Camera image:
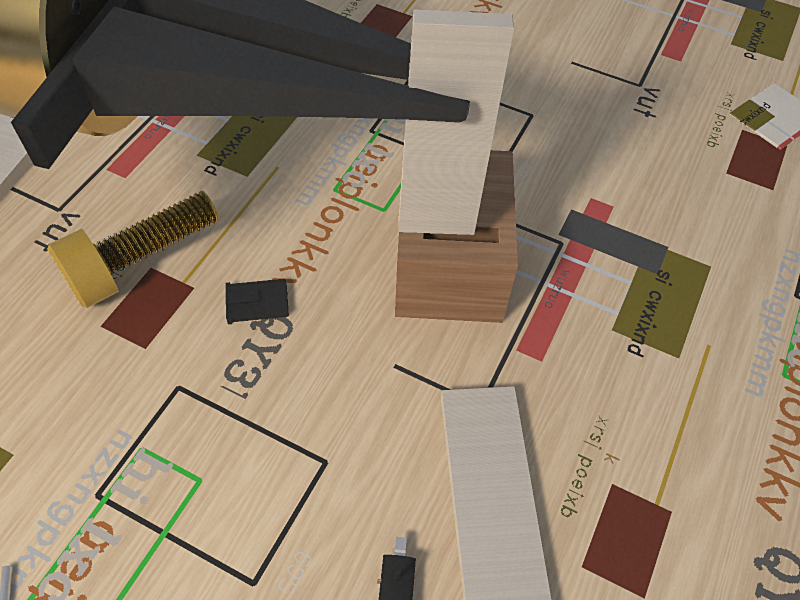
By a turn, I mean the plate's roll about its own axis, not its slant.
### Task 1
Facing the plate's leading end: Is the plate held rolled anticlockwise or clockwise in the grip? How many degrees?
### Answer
clockwise, 16 degrees

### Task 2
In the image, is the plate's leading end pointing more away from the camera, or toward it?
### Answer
away

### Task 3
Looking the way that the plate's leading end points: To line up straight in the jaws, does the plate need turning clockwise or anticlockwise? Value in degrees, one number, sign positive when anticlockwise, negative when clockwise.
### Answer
-16

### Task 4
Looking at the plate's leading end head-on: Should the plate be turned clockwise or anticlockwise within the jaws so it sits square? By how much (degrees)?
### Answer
anticlockwise, 16 degrees

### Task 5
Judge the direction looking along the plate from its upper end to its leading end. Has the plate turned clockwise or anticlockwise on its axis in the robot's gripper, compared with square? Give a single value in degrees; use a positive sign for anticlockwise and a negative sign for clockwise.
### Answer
+16
